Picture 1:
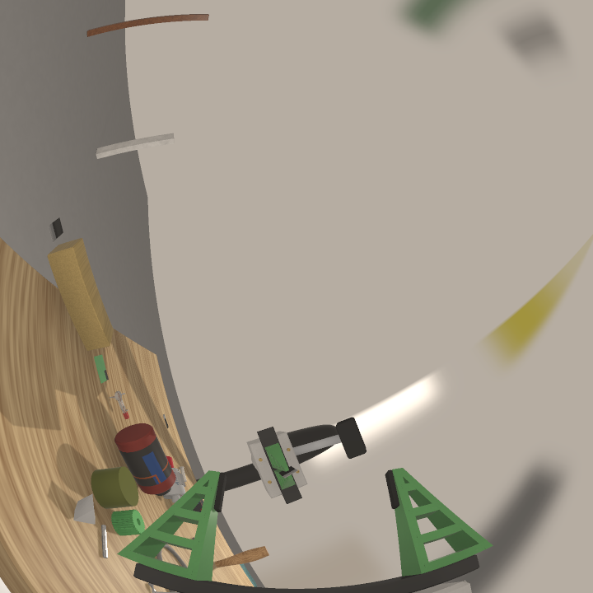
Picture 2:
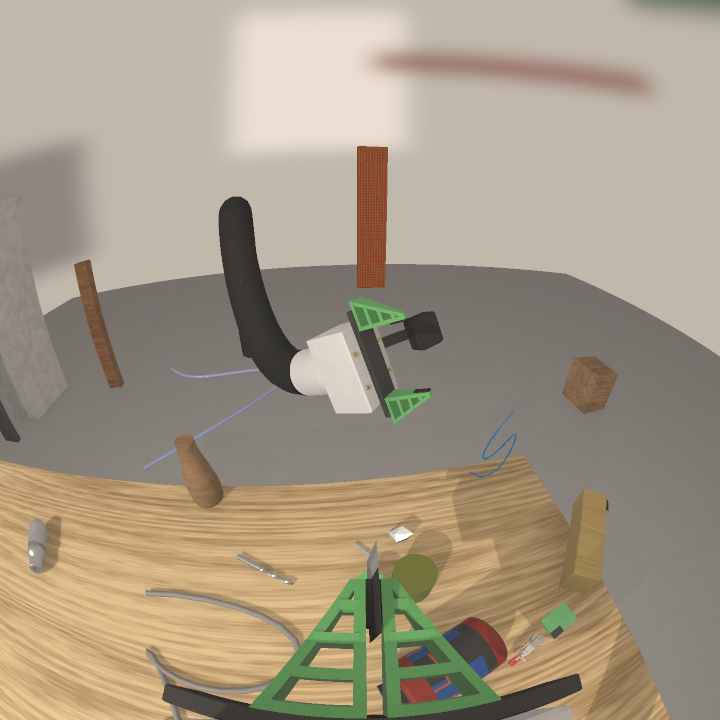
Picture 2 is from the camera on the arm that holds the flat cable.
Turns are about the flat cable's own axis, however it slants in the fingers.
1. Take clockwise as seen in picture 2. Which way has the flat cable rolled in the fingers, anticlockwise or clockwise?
clockwise
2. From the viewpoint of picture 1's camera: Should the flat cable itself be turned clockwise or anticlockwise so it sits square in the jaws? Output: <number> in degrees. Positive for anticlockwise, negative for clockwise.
-9
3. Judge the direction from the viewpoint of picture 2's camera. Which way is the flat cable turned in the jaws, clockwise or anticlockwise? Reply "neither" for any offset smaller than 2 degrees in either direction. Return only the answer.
clockwise
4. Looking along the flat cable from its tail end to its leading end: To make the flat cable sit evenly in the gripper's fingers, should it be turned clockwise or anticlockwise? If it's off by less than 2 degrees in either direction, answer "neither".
anticlockwise
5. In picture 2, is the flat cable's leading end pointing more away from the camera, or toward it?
away
